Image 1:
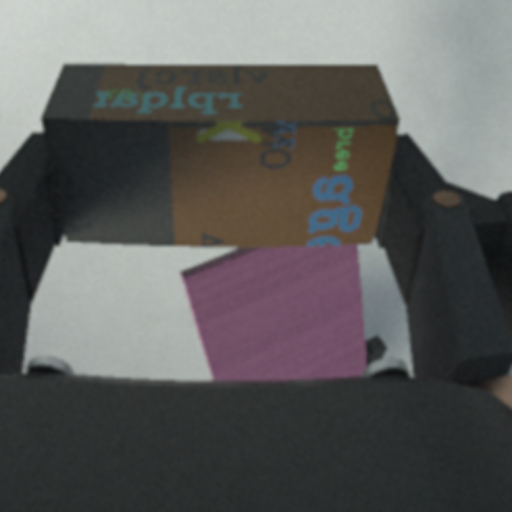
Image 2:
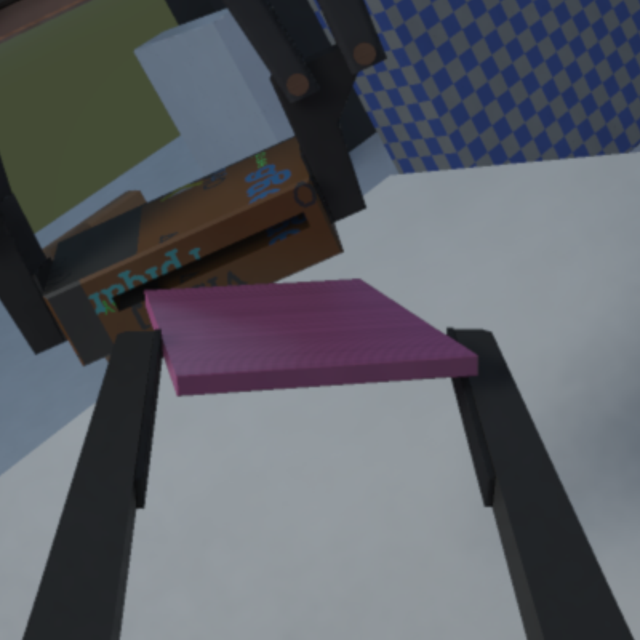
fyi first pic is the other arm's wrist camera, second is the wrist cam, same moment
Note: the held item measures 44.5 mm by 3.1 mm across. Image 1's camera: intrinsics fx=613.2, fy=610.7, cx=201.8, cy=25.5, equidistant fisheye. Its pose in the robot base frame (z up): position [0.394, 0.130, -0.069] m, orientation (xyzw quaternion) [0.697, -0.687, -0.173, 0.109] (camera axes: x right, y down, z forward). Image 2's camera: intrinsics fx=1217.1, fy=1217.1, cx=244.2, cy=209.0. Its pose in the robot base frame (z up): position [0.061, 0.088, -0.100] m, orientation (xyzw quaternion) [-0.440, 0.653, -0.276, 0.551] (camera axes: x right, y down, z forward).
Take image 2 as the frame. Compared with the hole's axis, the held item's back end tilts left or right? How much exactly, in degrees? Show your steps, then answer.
Tip at (253, 291)
50 mm back along its center line: (298, 341)
If it were straight, that would be at (268, 411)
The difference has a component of 35.3 px right
At about 6.05 px/mm, that's 35.3 / 6.05 = 5.8 mm
Its back end leans asin(5.8 / 50) = 7° that way, so its tip points left
Final answer: 7° right
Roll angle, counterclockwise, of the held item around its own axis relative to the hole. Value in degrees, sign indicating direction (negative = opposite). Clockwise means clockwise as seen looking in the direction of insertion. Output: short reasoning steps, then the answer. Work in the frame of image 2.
Across its tip, its midline runs from (145, 298) to (359, 285)
Matched to the hole, that would run from (156, 341) to (349, 242)
So it's rolled about 24° clockwise
Final answer: -24
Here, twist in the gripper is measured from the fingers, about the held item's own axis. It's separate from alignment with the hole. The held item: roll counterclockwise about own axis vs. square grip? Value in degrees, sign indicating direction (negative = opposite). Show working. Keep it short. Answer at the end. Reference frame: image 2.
Across its tip, its midline runs from (145, 298) to (359, 285)
Square in the fingers, that would run from (145, 295) to (359, 288)
So it's rolled about 2° counterclockwise
Final answer: 2
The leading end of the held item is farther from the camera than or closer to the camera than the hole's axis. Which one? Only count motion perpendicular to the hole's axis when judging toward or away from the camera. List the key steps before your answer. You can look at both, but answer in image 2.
Image 2: tip at (253, 291), hole at (210, 262)
Image 1: tip at (270, 238), hole at (241, 221)
Let g be the gap along the axis, d the offset away from image 2's camera, and s the offset to the right in image 2
s ≈ 8.6 mm
In image 2 it looks 6.4 mm out along the axis: 0.38 g + 0.93 d - 0.04 s = 6.4
In image 1 it looks 3.8 mm out along the axis: 0.7 g - 0.66 d - 0.28 s = 3.8
Solving: g = 11.3 mm, d = 2.6 mm
Final answer: Farther
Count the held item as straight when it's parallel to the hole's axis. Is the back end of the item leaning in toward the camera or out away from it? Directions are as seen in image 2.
toward
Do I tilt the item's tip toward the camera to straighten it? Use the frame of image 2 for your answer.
Yes.
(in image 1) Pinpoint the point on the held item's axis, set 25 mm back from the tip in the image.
(283, 313)
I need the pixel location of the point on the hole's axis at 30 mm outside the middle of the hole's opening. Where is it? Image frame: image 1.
(237, 304)
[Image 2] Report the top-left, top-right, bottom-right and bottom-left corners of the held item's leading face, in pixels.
(144, 290), (359, 278), (360, 292), (145, 305)
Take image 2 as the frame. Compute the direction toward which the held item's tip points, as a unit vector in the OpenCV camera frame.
[-0.14, -0.10, 0.99]
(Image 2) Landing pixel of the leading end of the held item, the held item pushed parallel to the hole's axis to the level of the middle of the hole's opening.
(251, 270)
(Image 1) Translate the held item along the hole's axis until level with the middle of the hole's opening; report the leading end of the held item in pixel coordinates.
(273, 203)
